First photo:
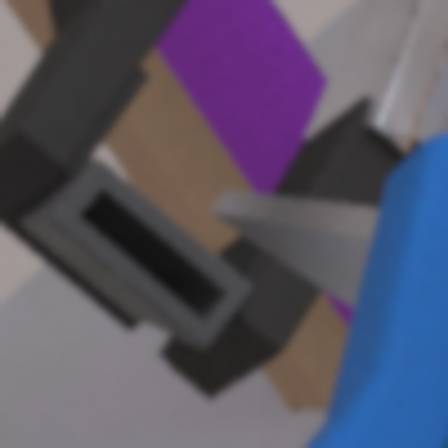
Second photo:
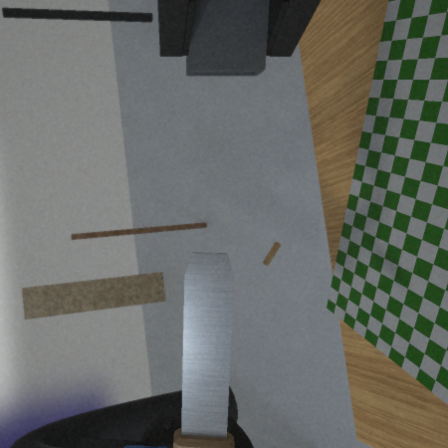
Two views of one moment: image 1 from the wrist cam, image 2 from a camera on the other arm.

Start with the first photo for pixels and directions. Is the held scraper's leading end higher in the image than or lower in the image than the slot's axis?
Higher

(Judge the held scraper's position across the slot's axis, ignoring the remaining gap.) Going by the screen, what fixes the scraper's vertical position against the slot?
Bring it lower

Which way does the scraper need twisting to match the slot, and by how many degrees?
Clockwise, 6°

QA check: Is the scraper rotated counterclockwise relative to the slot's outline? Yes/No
Yes

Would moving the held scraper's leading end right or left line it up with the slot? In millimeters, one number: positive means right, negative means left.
1.1
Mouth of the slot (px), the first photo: (153, 254)
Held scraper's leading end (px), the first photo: (277, 250)
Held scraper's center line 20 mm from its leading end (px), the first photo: (340, 264)
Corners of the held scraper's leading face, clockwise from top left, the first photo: (224, 208), (336, 282), (329, 293), (217, 218)
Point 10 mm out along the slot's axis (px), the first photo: (171, 260)
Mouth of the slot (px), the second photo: (224, 73)
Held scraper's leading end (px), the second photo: (209, 253)
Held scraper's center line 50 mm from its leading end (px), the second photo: (205, 380)
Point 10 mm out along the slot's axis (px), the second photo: (223, 105)
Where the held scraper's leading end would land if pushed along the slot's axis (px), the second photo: (215, 72)
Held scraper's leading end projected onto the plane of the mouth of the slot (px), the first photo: (146, 222)

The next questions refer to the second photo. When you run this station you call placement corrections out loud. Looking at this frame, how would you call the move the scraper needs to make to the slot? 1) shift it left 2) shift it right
2

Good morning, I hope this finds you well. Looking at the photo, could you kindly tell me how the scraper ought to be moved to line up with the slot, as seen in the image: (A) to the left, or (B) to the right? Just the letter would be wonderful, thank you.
B
